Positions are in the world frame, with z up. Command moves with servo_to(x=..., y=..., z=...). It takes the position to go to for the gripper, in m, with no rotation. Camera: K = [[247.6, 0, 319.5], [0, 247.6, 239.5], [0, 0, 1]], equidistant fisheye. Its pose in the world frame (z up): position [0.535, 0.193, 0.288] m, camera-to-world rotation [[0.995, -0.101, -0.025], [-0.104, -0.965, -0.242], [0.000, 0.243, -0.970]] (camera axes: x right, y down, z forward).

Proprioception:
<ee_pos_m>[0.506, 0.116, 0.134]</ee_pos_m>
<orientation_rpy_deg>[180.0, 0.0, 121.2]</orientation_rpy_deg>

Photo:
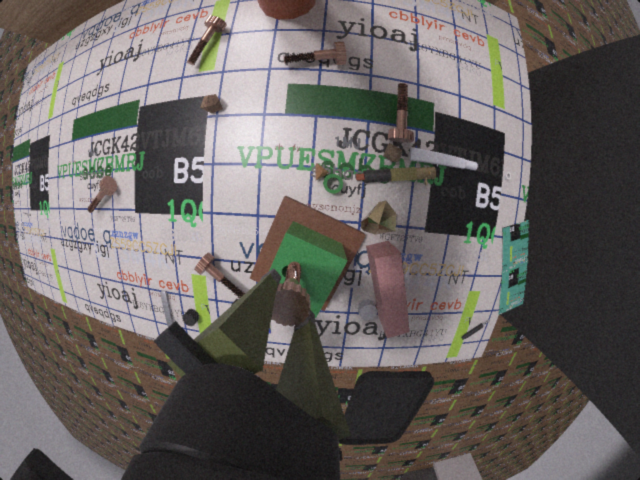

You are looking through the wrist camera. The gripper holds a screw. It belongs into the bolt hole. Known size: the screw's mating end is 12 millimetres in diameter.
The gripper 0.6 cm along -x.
servo_to(x=0.500, y=0.116, z=0.134)
